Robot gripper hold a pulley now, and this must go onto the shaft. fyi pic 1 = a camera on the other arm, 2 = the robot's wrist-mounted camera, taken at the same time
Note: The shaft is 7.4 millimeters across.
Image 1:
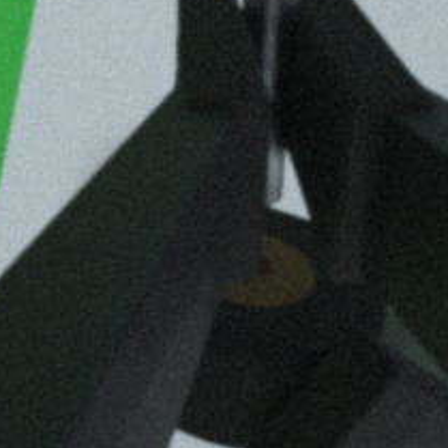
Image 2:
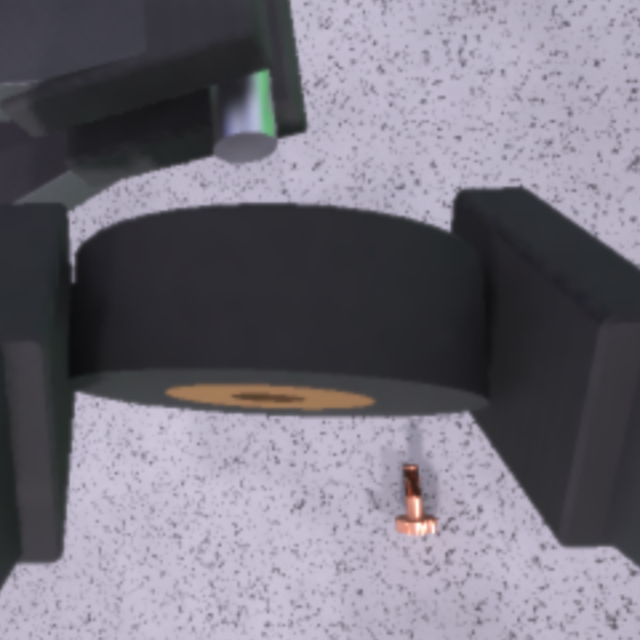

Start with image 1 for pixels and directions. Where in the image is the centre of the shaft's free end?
[257, 191]

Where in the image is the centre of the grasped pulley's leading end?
[247, 263]

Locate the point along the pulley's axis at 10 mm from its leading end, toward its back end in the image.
[240, 319]

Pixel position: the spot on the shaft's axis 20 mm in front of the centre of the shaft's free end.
[250, 298]

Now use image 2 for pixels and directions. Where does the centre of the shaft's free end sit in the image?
[245, 148]

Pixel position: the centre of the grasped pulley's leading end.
[270, 263]

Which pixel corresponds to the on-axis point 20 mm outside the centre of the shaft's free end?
[261, 312]

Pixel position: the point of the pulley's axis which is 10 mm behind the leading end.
[268, 354]

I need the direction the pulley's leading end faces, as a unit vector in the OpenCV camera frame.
[0.06, -0.96, 0.27]

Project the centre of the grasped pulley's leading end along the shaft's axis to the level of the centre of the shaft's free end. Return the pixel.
[258, 147]

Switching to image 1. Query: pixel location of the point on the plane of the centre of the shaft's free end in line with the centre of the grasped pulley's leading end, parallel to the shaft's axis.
[252, 186]

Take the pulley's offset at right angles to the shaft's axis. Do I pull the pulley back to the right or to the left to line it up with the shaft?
right

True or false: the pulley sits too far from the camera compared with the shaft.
True

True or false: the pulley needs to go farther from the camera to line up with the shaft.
False

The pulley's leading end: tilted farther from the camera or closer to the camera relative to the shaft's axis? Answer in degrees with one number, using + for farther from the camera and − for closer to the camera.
9

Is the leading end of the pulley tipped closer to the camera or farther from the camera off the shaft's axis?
Farther

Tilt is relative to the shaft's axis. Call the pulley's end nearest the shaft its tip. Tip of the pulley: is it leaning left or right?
Right.

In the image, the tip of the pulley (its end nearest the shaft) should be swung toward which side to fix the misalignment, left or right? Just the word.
left
